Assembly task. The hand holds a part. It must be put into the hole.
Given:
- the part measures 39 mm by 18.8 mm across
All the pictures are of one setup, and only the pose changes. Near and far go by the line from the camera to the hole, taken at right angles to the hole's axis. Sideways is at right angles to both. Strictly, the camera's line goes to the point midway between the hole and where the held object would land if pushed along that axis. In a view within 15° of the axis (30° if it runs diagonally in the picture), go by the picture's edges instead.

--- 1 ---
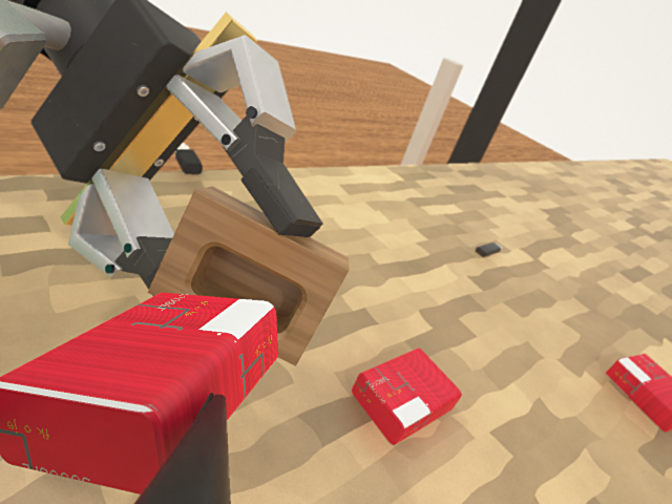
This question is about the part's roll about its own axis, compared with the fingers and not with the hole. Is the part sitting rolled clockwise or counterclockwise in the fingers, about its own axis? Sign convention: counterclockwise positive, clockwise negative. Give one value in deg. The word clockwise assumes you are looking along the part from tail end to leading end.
0
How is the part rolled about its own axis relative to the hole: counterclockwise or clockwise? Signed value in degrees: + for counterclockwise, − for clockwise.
29
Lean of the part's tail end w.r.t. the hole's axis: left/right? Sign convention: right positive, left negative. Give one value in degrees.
-14

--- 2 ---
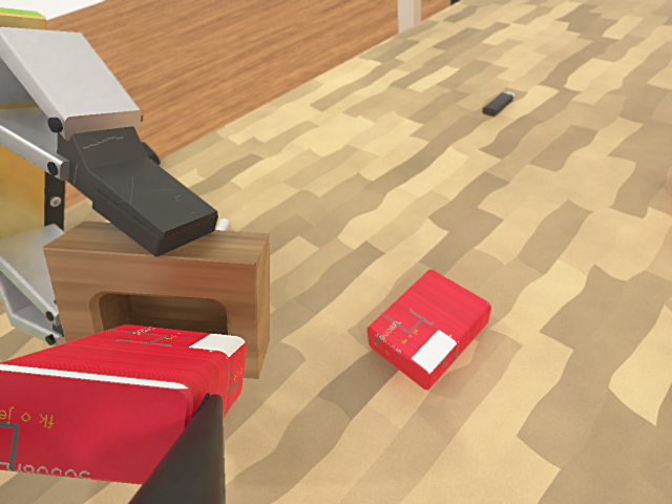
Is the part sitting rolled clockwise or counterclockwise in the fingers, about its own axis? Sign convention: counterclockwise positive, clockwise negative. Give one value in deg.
-7
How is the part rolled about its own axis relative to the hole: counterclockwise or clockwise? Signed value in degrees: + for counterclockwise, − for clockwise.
-2
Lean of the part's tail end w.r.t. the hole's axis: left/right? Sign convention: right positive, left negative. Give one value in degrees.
-12

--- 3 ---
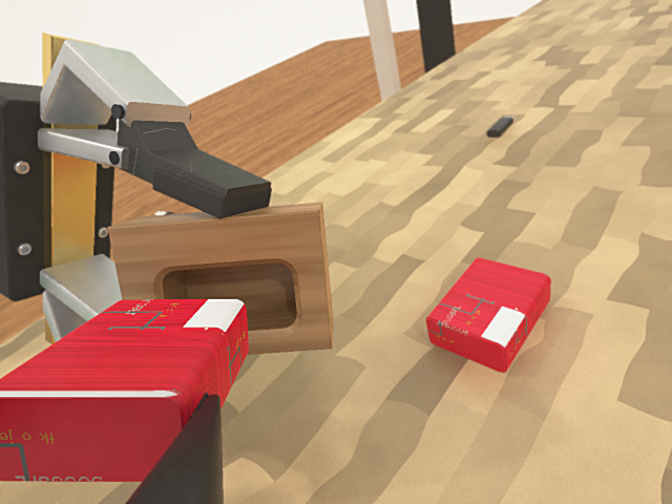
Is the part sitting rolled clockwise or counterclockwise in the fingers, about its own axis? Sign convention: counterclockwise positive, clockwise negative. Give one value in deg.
0
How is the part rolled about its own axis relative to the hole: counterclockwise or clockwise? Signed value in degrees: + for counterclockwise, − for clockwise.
-4
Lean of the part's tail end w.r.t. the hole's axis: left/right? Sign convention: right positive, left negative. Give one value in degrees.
0

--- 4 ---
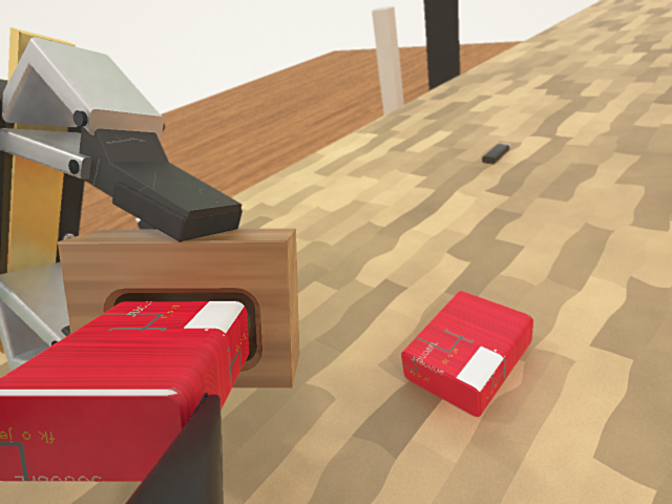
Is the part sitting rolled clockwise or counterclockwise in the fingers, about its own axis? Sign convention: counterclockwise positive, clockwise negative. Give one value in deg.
0
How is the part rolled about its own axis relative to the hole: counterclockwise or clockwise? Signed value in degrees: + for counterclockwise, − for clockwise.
0
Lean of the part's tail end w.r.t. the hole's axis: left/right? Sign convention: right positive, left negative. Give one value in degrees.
0

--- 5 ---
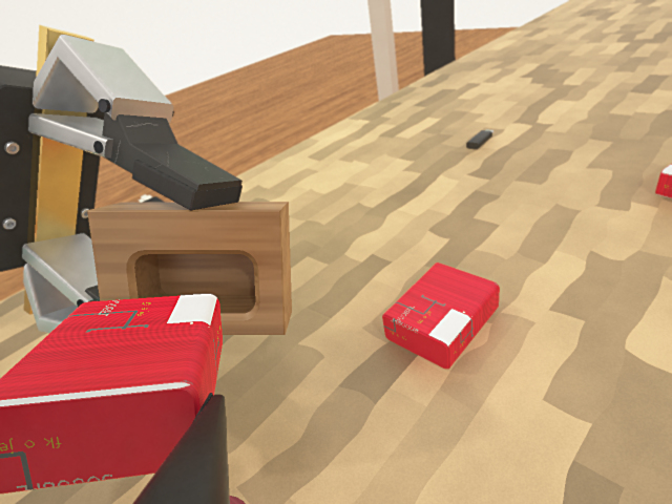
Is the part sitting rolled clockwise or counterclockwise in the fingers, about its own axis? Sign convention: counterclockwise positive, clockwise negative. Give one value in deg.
0
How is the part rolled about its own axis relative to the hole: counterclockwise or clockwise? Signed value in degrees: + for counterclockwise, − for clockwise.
0
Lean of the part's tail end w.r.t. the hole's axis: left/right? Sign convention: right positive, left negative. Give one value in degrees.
11

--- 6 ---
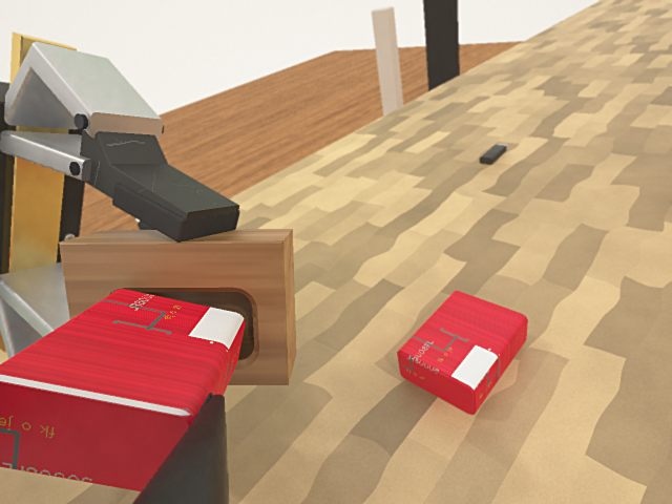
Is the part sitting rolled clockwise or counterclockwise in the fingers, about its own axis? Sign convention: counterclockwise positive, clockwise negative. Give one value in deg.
-14
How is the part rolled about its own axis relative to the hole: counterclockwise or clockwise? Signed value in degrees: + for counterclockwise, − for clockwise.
-14
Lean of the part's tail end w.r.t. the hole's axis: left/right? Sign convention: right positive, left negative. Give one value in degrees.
2
